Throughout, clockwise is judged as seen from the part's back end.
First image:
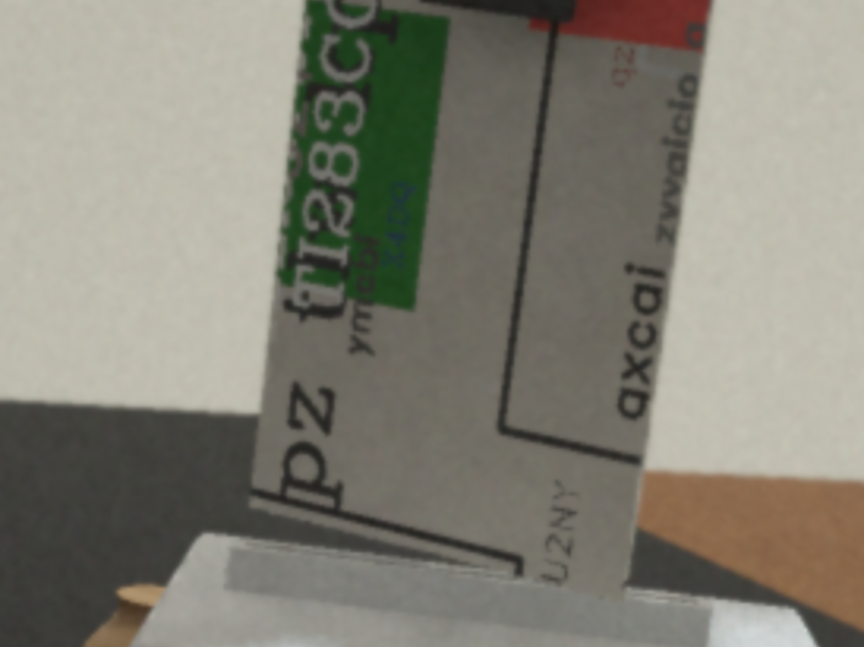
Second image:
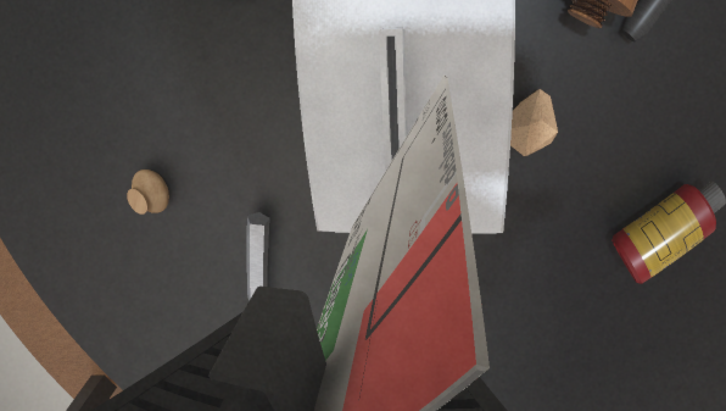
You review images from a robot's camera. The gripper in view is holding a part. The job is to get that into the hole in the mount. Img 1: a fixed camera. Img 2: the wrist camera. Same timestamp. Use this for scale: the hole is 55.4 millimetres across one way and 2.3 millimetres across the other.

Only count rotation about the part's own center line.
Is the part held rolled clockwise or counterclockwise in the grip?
Clockwise
